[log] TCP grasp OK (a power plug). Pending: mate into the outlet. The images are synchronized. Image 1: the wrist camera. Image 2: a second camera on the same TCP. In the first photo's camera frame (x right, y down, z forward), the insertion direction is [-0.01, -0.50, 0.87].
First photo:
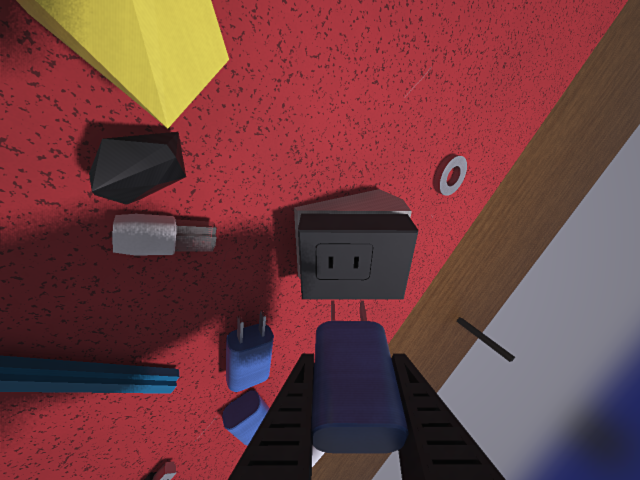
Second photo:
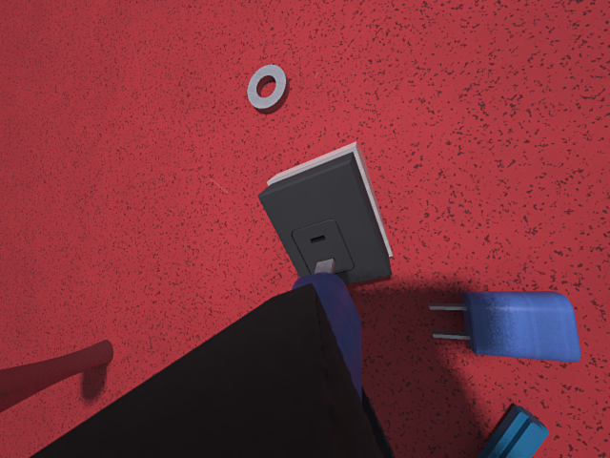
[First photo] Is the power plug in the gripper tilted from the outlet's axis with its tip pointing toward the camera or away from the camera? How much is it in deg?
Toward, 1°
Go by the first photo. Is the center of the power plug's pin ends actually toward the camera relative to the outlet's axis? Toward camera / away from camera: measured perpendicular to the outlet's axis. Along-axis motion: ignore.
No
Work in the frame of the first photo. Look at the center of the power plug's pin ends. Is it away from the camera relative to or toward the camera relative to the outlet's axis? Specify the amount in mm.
Away, 7.5 mm
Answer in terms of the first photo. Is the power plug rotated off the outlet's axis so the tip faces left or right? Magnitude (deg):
Right, 1°
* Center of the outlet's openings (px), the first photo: [343, 262]
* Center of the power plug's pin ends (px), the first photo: [347, 305]
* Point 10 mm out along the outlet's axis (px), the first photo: [344, 275]
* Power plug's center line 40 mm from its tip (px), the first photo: [355, 402]
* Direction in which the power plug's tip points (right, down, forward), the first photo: [0.00, -0.51, 0.86]
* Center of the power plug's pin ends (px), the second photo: [332, 275]
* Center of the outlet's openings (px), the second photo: [322, 250]
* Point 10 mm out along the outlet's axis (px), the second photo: [319, 262]
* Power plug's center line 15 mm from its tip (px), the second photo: [327, 304]
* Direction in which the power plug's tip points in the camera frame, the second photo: [0.17, -0.44, 0.88]
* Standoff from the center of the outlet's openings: 21.6 mm
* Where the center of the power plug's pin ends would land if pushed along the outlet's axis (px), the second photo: [337, 245]
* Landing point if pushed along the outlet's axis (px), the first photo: [343, 274]
